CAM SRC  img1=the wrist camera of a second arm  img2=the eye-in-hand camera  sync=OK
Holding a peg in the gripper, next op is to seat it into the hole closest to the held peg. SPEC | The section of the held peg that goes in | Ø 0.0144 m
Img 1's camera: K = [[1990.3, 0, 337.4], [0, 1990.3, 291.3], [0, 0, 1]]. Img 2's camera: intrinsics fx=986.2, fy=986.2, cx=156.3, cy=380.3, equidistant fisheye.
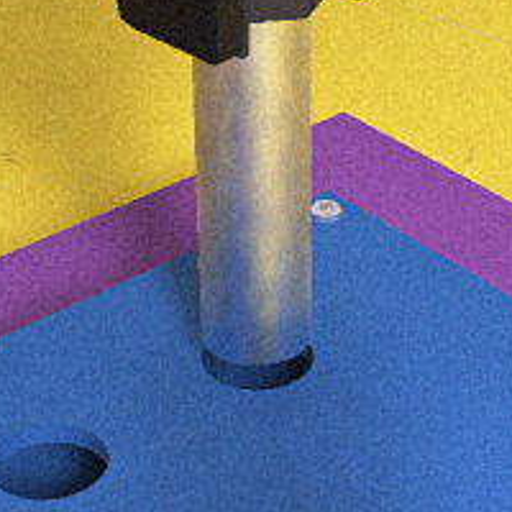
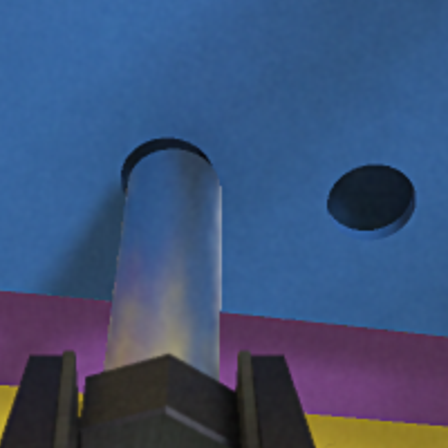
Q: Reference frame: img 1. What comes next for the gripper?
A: Tilt the peg's tail end 3 deg toward the camera, pivoting on its tip. Move the peg 1.3 mm away from the camera. Then push it straight in.

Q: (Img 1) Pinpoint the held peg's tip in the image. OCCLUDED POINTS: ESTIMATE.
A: (256, 335)

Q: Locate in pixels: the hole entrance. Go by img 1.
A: (257, 356)

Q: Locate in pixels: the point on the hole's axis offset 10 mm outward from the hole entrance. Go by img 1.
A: (256, 293)

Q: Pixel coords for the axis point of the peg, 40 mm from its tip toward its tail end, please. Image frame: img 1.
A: (251, 53)

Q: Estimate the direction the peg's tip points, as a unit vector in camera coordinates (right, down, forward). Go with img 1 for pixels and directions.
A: [-0.01, 0.86, 0.51]

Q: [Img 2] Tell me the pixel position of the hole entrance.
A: (167, 178)

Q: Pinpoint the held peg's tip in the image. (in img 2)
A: (173, 188)

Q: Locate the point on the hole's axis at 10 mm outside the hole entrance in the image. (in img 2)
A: (166, 212)

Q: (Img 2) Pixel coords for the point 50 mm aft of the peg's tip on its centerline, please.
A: (157, 428)

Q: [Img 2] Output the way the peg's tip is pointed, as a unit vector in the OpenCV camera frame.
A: [0.05, -0.71, 0.70]

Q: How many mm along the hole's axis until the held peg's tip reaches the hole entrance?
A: 4.3 mm

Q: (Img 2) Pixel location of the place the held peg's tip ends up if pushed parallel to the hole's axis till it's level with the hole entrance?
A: (173, 173)

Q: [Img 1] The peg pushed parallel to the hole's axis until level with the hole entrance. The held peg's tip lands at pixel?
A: (256, 362)
